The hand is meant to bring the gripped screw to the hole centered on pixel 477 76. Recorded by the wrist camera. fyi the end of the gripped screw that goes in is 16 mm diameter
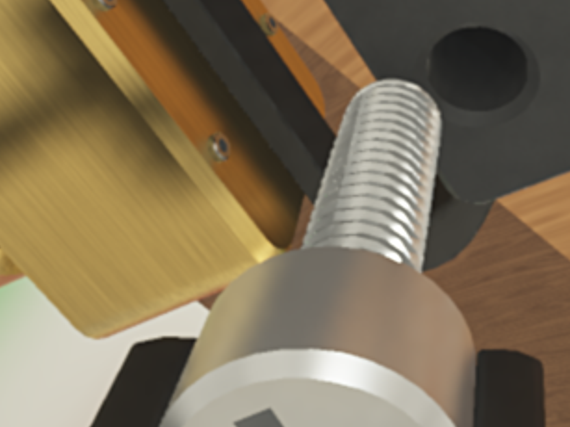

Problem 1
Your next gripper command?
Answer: Swing the gripped screw's rear end 6.9° farther from the camera, pivoting on its tip. Move the gripped screw 12.5 mm right and 8.5 mm closer to the camera. Then push it straight in.
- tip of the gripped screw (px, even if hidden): [393, 120]
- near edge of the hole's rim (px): [483, 33]
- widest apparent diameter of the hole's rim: 103 px
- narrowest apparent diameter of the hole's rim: 85 px
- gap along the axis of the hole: 2.8 mm
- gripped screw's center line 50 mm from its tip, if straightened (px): [337, 406]
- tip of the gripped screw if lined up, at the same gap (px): [476, 87]
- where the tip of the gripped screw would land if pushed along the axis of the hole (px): [395, 109]
